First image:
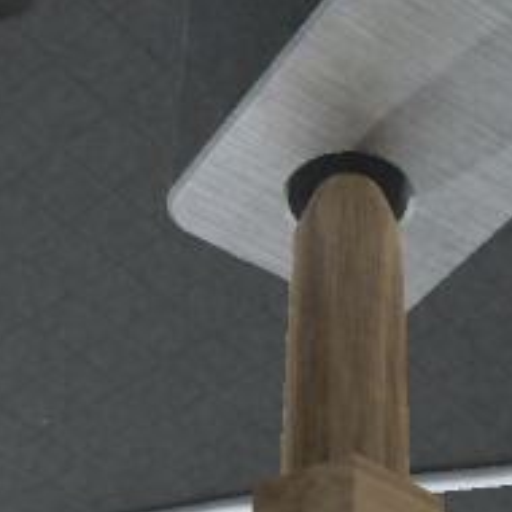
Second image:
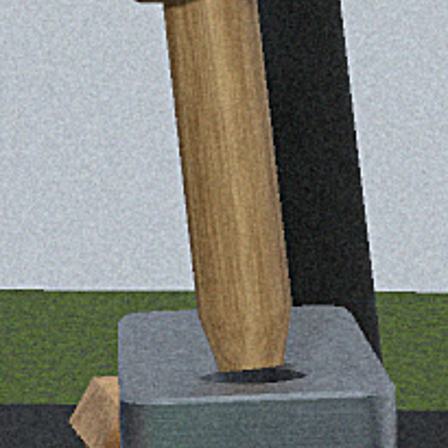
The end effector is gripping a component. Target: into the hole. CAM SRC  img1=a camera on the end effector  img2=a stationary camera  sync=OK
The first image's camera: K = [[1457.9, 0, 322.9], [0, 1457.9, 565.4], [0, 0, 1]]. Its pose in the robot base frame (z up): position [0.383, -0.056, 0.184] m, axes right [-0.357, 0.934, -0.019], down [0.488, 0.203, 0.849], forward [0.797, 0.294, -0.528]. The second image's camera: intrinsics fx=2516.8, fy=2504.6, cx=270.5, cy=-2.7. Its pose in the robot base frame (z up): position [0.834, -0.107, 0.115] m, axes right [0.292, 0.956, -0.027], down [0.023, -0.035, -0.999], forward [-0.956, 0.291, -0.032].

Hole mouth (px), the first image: [348, 202]
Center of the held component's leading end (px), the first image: [348, 204]
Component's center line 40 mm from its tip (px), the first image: [345, 437]
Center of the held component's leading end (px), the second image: [251, 367]
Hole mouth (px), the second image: [253, 372]
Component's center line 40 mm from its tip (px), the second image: [218, 80]
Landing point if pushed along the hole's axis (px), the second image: [251, 372]
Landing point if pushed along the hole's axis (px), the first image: [348, 200]
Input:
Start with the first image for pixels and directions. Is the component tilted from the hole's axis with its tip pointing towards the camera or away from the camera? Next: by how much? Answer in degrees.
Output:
Away, 8°
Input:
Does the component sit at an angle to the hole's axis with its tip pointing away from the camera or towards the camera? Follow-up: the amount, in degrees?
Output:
Away, 8°
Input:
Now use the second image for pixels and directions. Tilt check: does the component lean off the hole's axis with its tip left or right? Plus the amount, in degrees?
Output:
Right, 5°
